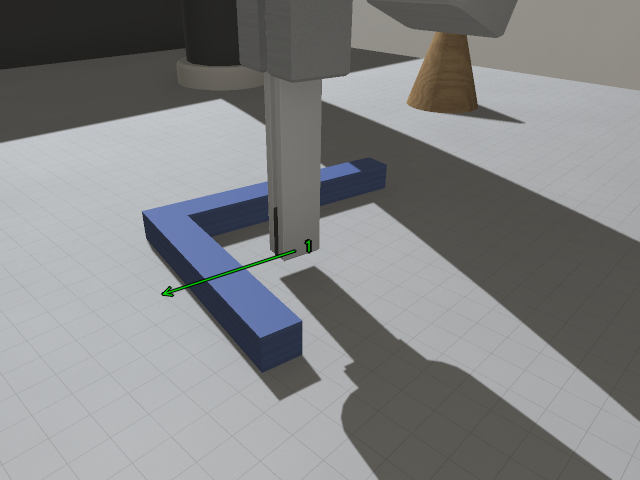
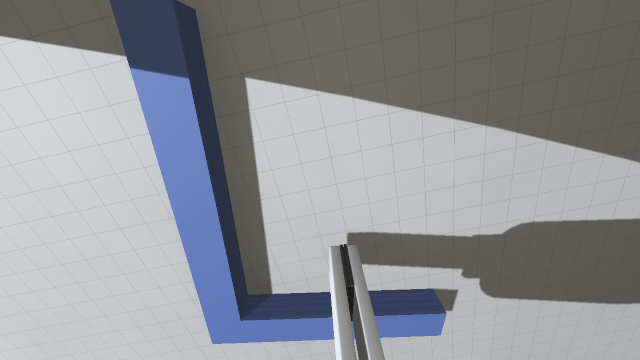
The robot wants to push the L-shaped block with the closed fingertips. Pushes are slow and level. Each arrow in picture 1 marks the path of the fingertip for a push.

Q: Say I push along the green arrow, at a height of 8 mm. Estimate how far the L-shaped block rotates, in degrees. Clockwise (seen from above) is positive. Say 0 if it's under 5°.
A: 14

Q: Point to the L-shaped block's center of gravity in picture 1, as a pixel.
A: [257, 226]
